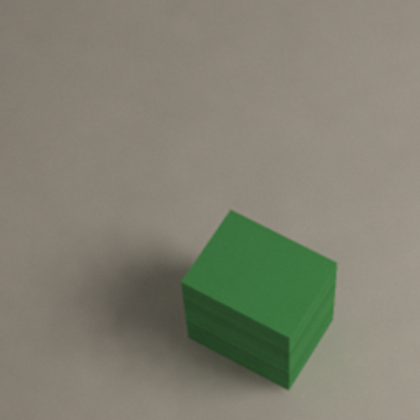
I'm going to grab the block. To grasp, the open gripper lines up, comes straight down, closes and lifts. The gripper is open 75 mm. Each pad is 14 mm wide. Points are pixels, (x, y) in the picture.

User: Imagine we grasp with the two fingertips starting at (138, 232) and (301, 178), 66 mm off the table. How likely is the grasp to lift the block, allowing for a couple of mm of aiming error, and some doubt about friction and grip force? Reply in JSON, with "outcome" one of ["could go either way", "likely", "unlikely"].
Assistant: {"outcome": "unlikely"}
